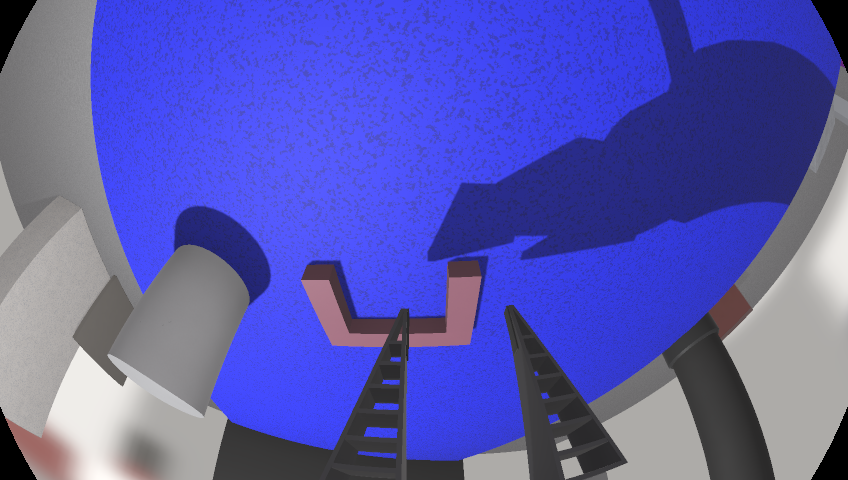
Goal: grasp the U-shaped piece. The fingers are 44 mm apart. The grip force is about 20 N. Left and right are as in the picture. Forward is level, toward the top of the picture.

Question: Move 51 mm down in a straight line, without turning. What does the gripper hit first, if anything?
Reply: The table
